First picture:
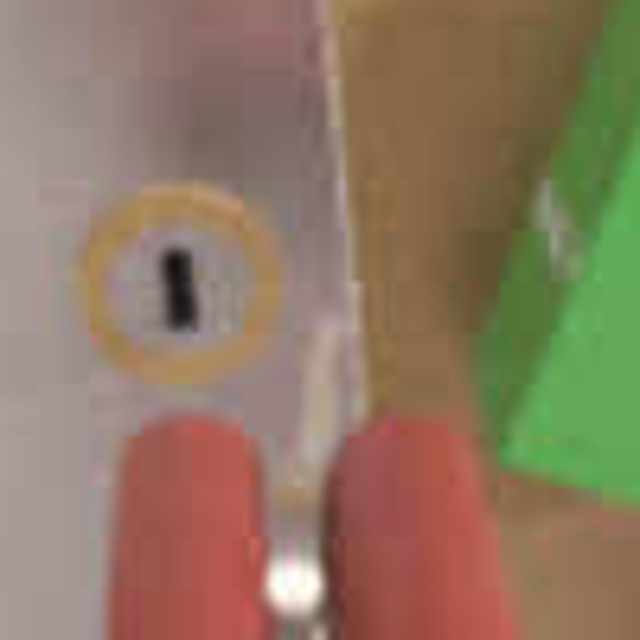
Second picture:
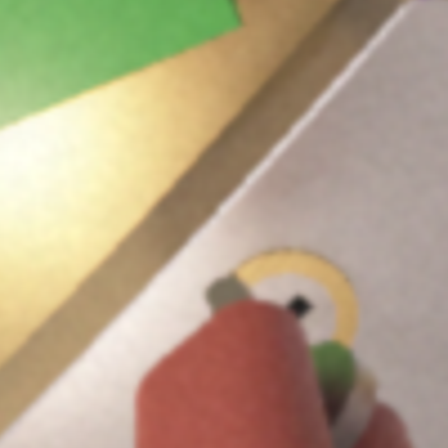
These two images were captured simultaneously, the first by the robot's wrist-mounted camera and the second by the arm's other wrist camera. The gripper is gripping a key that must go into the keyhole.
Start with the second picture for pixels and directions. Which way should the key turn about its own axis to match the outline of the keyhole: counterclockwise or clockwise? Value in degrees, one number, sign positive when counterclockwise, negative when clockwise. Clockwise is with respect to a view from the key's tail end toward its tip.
6

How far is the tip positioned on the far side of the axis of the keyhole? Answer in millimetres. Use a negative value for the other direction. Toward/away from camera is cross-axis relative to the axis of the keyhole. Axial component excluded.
-10

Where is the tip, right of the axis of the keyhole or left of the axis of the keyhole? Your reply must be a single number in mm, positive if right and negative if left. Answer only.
-8

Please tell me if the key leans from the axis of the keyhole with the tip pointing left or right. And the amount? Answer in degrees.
Can't tell exactly from this view: probably between 38° left and 4° left. A closer look or another angle would help.
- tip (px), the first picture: x=328, y=327
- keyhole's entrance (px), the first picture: x=179, y=290
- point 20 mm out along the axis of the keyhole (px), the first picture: x=178, y=381
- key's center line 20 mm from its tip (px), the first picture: x=313, y=456
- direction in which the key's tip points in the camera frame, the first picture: [0.11, -0.48, 0.87]
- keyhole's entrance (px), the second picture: x=285, y=320
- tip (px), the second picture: x=215, y=289
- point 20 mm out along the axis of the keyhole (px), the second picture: x=299, y=386
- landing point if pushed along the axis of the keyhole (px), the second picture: x=212, y=258
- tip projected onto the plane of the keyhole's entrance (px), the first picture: x=321, y=281

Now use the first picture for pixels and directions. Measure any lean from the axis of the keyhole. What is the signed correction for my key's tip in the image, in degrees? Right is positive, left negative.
-7°

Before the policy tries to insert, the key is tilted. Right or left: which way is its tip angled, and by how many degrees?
Right, 7 degrees
